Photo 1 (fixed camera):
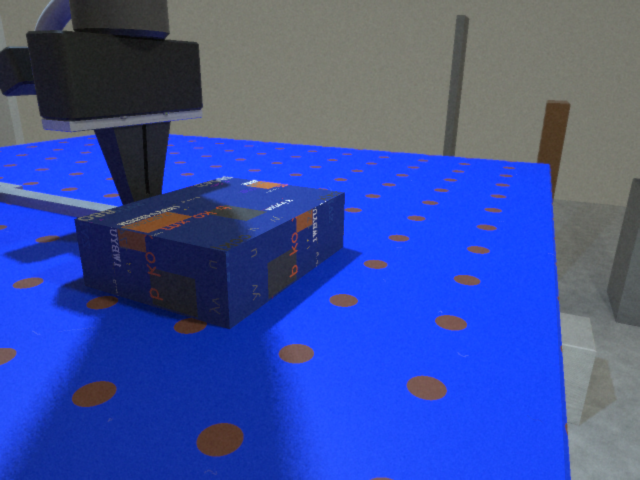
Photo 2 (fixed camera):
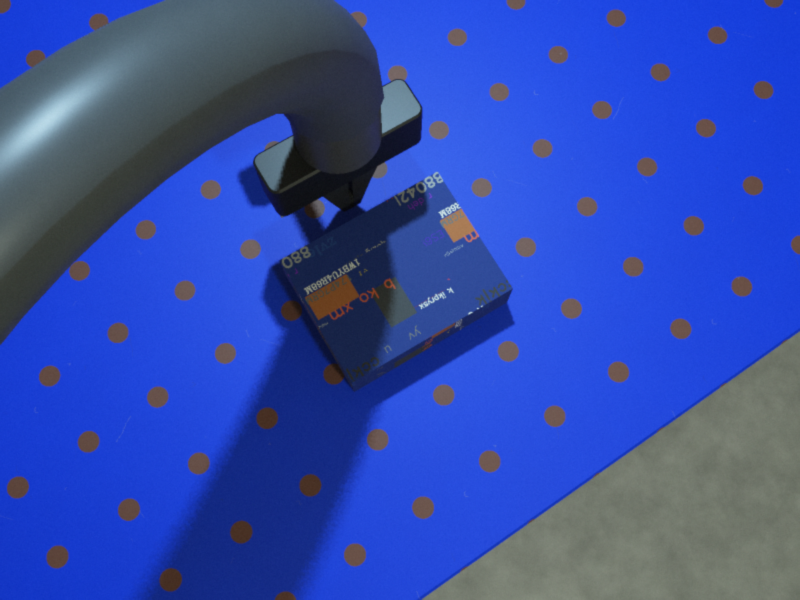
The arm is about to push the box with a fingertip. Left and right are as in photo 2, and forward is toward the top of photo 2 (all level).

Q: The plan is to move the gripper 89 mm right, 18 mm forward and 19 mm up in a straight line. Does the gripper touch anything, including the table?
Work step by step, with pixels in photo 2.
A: Path of the gripper's tip: [348, 201] to [473, 167]
Height above the table: 13 mm to 31 mm
After 48 mm, a finger hits the box at [414, 191].
Answer: Yes.
